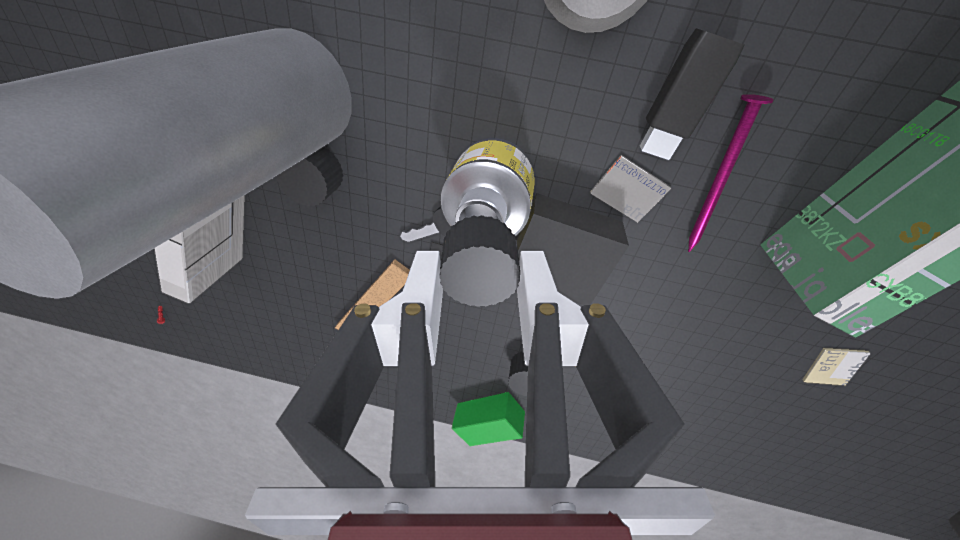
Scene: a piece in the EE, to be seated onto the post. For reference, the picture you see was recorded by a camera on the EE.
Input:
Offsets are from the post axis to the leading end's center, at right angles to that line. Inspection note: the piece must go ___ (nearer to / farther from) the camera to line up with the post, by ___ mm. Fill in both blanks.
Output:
Farther from, 1 mm

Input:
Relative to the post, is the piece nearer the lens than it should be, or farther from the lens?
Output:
Nearer

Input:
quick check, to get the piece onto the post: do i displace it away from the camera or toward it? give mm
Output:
away from the camera, 1 mm

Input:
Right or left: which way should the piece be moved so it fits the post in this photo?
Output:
left

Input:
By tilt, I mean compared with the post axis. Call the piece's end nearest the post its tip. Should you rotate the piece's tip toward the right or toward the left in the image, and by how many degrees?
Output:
Toward the right, 11°
